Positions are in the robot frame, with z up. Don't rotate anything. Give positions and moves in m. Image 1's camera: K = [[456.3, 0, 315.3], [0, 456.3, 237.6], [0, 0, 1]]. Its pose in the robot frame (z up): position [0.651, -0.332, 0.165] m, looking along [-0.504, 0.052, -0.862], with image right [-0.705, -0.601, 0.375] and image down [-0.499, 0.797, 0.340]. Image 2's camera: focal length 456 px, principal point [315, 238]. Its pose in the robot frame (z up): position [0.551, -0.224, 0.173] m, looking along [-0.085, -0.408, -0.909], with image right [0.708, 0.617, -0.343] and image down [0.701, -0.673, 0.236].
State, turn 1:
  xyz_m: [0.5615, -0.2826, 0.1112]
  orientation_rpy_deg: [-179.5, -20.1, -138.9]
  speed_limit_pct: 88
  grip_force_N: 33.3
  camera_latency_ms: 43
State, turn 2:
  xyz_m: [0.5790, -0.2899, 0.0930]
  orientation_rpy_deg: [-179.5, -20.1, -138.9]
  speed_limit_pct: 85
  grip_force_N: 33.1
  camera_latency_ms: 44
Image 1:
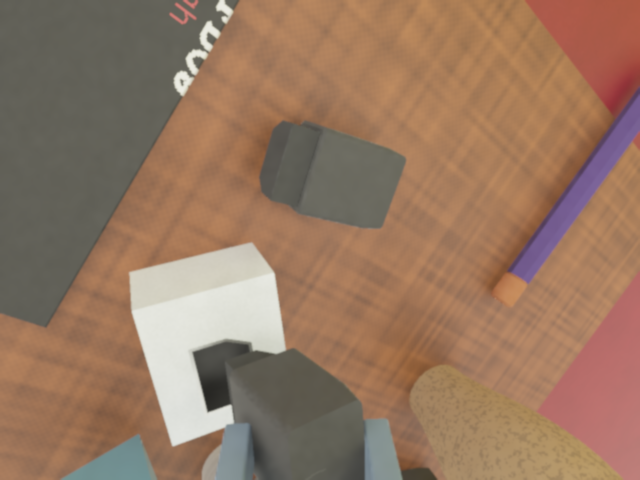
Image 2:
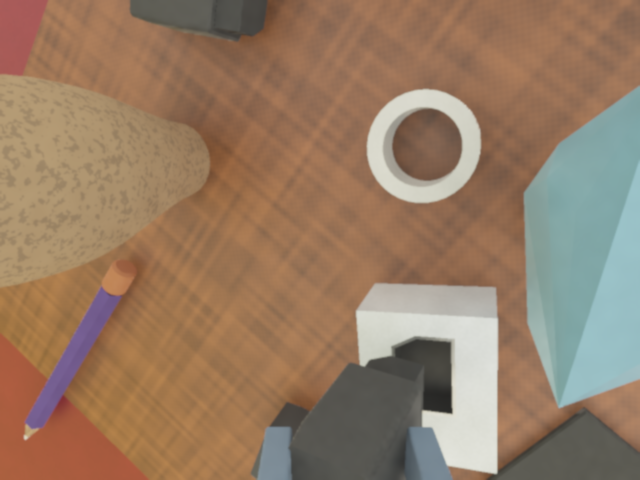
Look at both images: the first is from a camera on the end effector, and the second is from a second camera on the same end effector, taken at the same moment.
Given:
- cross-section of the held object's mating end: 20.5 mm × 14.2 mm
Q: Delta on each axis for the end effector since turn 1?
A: [0.0175, -0.0073, -0.0182]
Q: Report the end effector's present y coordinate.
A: -0.2899
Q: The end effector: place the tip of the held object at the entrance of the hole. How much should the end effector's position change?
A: [0.0041, 0.0041, -0.0084]
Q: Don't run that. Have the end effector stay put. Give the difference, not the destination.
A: [0.0000, 0.0000, 0.0000]
